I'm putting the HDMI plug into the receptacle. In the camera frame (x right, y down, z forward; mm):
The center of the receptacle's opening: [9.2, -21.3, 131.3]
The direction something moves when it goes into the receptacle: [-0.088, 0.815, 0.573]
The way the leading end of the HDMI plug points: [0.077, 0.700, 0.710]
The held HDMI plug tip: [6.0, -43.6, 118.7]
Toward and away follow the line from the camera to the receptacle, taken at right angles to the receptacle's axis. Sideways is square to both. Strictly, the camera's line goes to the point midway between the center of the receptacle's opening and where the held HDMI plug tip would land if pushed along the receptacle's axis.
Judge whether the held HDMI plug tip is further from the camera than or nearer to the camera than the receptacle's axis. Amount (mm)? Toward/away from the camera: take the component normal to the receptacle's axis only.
further, 2 mm

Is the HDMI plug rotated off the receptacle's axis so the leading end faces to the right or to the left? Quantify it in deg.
right, 8 deg

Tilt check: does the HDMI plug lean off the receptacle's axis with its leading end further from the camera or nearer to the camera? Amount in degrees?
further, 11 deg

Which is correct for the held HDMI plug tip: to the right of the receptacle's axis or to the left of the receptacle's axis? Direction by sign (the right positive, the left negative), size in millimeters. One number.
-6
